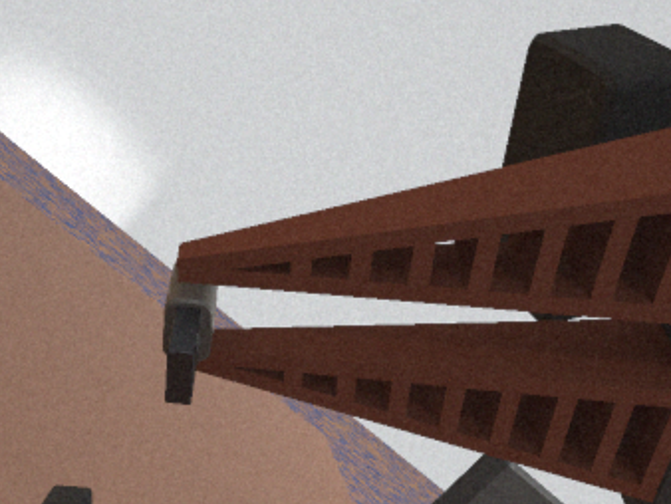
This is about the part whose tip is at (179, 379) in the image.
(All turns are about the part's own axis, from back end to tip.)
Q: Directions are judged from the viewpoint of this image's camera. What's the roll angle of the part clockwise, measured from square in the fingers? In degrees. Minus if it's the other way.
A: 4
